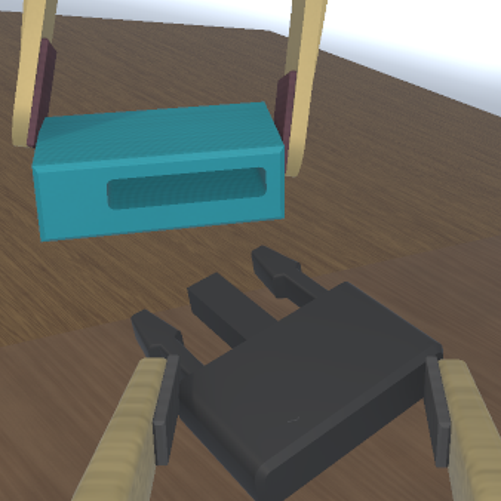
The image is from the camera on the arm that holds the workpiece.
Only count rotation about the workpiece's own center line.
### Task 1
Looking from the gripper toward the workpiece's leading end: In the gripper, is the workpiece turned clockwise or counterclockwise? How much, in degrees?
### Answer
counterclockwise, 9 degrees
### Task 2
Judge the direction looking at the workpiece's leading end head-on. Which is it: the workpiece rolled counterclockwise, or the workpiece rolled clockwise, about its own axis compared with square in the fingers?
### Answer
clockwise
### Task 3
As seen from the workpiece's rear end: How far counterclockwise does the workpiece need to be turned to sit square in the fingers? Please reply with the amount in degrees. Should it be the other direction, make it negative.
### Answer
-9
